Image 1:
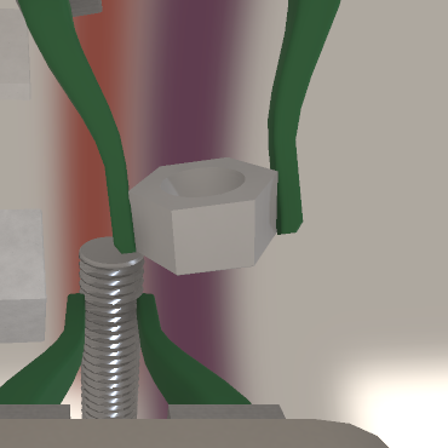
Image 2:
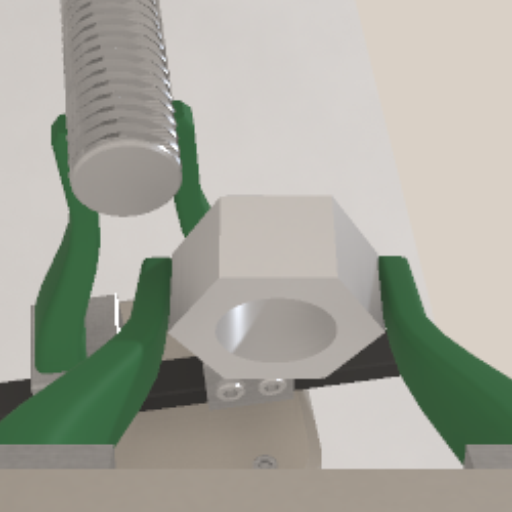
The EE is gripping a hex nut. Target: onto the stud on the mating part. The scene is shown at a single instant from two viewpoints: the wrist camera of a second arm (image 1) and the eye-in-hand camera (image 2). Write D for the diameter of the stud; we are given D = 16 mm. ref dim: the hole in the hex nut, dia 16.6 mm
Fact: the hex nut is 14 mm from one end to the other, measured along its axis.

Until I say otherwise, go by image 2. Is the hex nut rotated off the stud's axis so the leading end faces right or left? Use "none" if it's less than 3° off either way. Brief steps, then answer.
Leading end at [274, 252]
10 mm back along its center line: [275, 310]
If it were straight, that would be at [285, 309]
The difference has a component of 10.3 px left
At about 7.23 px/mm, that's 10.3 / 7.23 = 1.4 mm
Its back end leans asin(1.4 / 10) = 8° that way, so its leading end points right
Final answer: Right

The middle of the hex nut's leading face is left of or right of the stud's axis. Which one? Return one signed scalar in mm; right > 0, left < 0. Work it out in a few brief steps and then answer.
Leading end at [274, 252], stud at [127, 183]
Gap along the axis ≈ 6.9 mm
Pushed straight on, it lands at [266, 215]
Its miss has a component of 133.2 px right
Scale that way ≈ 6.99 px/mm
Offset = 133.2 / 6.99 = 19.1 mm
Final answer: 19.1

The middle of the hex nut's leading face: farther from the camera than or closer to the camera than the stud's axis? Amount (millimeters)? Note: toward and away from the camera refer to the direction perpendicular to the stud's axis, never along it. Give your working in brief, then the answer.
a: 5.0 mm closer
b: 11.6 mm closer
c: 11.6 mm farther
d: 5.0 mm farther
Image 2: leading end at [274, 252], stud at [127, 183]
Image 1: leading end at [205, 243], stud at [111, 249]
Let g be the gap along the axis, d the offset away from image 2's camera, and s the offset to the right in image 2
s ≈ 19.1 mm
In image 2 it looks 11.6 mm out along the axis: 0.75 g + 0.66 d - 0.06 s = 11.6
In image 1 it looks 1.6 mm out along the axis: 0.9 g - 0.44 d + 0.03 s = 1.6
Solving: g = 6.8 mm, d = 11.6 mm
Final answer: c
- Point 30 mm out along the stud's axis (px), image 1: [113, 118]
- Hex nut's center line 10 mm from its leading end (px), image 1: [203, 198]
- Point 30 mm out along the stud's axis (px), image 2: [144, 371]
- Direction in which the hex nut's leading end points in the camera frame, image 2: [0.01, -0.82, 0.57]
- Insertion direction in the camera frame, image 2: [-0.13, -0.81, 0.57]
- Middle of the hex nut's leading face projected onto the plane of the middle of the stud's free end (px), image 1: [202, 271]

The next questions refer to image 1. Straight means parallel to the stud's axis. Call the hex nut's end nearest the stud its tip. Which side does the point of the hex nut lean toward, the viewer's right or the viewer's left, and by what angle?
The viewer's right, 8°
